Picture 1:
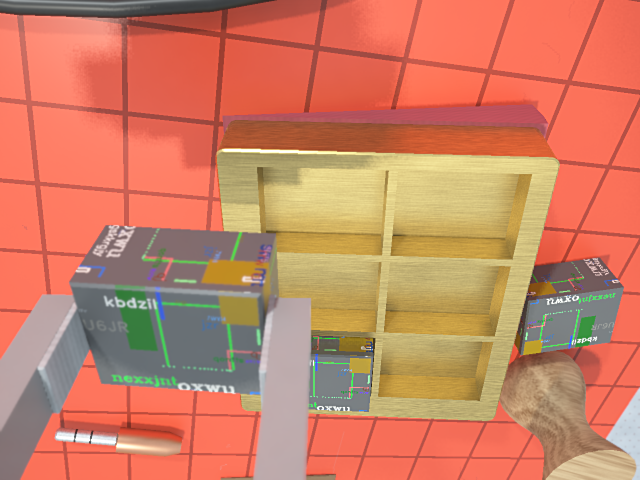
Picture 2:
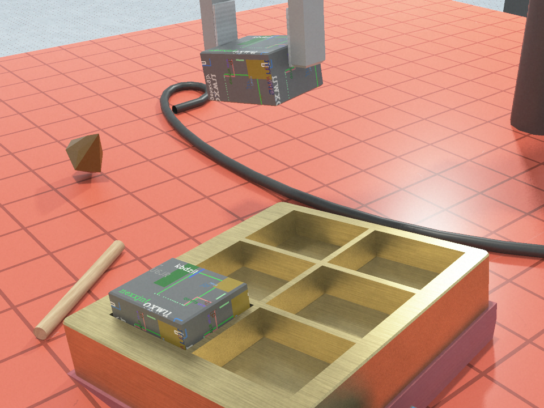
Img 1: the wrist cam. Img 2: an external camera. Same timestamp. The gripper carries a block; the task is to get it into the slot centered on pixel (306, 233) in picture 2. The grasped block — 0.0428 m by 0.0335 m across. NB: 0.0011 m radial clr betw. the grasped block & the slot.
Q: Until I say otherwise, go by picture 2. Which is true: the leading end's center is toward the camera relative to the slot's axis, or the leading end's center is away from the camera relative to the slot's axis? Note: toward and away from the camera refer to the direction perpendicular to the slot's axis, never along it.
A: away
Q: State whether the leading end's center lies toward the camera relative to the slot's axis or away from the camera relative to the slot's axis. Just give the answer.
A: away
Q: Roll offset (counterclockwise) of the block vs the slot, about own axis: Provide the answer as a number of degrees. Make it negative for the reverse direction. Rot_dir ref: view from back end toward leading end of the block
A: 0.0
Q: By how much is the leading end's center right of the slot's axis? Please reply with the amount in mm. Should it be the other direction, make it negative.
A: -11.9
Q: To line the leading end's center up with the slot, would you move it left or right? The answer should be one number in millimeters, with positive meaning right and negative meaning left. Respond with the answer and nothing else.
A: 11.9
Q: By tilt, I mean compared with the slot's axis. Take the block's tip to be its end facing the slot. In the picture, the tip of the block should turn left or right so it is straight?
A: left
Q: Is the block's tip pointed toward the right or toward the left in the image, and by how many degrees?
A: Toward the right, 2.7°
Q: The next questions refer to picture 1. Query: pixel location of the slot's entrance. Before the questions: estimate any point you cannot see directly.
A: (322, 213)
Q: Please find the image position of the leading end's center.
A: (198, 279)
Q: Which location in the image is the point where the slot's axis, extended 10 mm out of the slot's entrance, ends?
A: (320, 228)
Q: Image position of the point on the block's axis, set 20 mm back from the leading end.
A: (177, 333)
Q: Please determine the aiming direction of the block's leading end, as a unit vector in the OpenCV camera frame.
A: [0.08, -0.59, 0.80]
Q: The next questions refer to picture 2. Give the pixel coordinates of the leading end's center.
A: (265, 93)
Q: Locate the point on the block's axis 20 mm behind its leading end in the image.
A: (258, 50)
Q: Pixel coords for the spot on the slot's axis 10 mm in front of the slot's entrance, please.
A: (304, 213)
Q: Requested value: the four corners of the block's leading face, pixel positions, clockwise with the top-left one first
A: (211, 100), (256, 82), (321, 85), (276, 106)
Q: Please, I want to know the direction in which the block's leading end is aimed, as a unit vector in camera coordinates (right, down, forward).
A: [0.15, 0.91, 0.38]
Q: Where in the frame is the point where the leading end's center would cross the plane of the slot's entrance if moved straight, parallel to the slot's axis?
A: (278, 209)
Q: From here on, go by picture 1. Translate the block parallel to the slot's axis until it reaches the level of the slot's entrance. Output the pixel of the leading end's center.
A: (235, 172)
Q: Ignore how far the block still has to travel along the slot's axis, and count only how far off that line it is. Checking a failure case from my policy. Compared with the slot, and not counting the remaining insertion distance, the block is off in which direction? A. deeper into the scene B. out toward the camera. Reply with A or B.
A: B
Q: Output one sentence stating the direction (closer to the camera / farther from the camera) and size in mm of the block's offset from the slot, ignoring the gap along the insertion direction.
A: The block is 8.8 mm closer to the camera.
